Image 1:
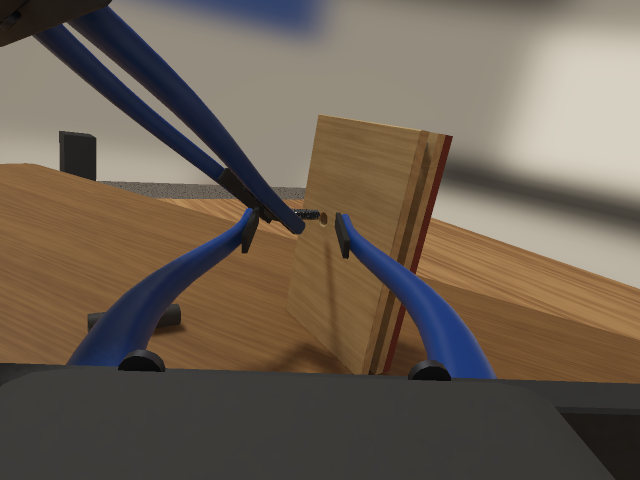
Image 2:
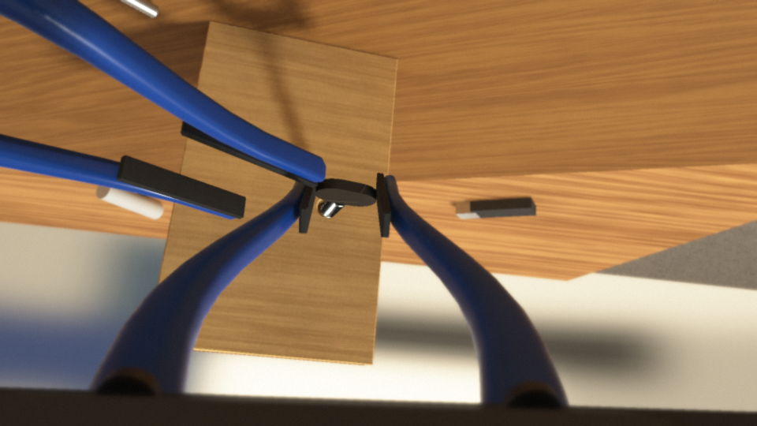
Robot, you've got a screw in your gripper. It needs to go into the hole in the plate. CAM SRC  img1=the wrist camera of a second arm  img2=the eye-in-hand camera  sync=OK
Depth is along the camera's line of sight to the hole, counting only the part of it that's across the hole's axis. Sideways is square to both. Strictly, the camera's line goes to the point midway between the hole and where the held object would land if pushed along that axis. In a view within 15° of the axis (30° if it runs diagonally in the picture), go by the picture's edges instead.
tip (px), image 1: [317, 214]
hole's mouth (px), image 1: [323, 219]
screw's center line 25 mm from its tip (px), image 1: [267, 213]
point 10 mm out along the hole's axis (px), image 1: [305, 219]
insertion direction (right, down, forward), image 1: [0.81, -0.03, 0.59]
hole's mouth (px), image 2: [326, 207]
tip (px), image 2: [328, 210]
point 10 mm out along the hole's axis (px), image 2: [331, 198]
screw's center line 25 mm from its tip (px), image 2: [352, 186]
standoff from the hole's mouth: 4 mm
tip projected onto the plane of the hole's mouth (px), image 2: [326, 213]
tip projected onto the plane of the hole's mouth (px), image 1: [324, 214]
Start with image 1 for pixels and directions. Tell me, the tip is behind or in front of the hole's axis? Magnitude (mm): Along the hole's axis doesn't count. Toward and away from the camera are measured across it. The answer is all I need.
in front, 1 mm
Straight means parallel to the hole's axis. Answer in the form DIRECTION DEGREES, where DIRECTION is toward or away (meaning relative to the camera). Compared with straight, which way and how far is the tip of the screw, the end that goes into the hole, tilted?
toward 7
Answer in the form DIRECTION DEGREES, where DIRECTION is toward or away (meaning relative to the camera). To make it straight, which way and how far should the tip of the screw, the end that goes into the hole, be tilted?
away 7
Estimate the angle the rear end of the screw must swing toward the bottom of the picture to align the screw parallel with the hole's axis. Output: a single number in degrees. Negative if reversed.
1
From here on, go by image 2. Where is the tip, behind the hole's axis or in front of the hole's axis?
in front
